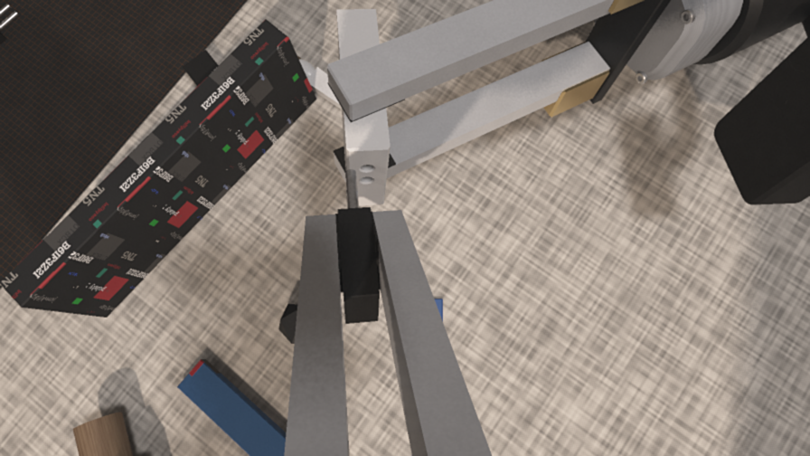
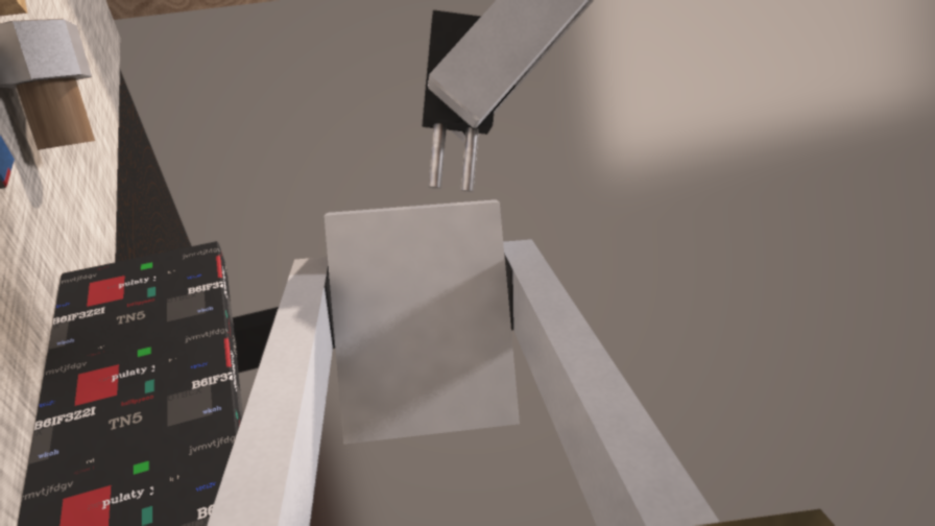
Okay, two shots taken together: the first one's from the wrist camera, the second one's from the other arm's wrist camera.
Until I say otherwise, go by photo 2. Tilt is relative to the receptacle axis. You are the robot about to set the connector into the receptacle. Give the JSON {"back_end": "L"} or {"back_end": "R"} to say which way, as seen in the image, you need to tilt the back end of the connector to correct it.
{"back_end": "L"}
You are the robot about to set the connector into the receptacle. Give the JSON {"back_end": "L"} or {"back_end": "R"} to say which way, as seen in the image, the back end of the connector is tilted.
{"back_end": "R"}
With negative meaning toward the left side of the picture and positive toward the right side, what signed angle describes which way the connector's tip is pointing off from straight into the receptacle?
-10°
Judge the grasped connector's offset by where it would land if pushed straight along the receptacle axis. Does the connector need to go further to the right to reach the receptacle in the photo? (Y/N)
N
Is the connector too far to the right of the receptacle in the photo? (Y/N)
Y
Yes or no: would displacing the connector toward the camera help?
Yes
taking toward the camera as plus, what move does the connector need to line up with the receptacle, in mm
+5.7 mm
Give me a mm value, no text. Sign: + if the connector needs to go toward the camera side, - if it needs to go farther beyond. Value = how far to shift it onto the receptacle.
5.7
